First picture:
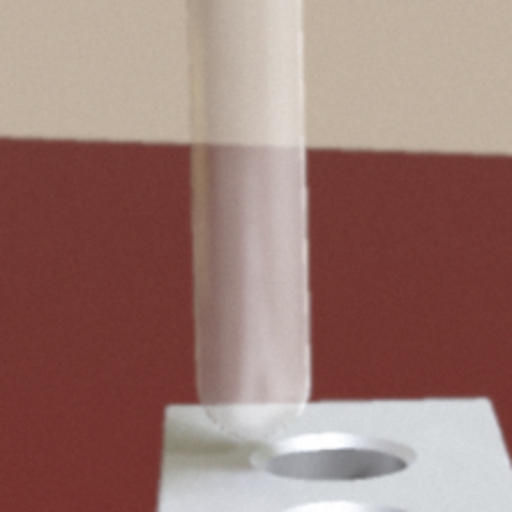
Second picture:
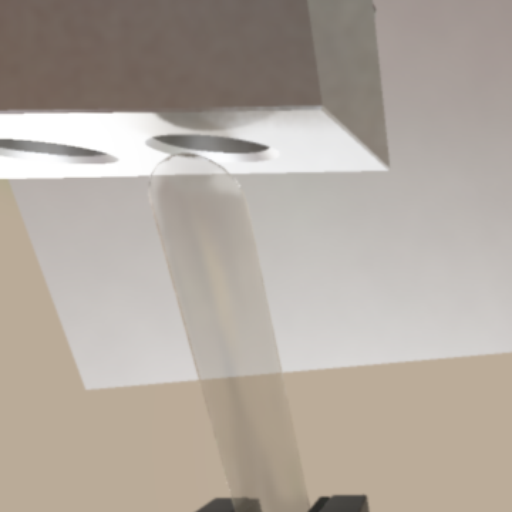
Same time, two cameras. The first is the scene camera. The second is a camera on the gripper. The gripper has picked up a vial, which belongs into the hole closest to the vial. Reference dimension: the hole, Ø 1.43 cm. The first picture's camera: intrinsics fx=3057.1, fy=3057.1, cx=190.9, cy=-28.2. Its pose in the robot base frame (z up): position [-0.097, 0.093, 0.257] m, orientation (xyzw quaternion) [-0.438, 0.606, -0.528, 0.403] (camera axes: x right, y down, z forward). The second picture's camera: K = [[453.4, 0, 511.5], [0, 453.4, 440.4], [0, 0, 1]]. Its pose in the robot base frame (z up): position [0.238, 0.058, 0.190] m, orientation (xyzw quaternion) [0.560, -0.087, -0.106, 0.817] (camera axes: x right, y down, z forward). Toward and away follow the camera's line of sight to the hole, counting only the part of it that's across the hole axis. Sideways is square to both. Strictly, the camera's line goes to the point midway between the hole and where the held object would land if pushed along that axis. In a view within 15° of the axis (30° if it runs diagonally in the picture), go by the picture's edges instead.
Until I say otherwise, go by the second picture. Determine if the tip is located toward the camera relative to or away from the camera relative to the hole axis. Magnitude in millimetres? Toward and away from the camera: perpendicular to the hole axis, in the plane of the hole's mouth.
7 mm toward
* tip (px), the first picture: (254, 436)
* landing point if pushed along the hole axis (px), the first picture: (255, 457)
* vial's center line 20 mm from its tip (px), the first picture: (249, 235)
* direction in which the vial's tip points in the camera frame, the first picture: [0.03, 0.99, 0.12]
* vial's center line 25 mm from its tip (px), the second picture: (236, 351)
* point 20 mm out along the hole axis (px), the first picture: (329, 256)
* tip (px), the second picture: (189, 154)
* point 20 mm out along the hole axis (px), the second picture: (248, 297)
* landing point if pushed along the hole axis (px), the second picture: (184, 135)
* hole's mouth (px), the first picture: (333, 457)

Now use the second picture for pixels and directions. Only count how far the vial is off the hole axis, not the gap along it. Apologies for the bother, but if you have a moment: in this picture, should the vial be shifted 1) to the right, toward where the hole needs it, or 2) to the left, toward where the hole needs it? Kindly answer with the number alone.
1

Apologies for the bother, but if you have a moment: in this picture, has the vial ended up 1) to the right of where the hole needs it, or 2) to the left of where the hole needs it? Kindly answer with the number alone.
2
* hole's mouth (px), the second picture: (216, 150)
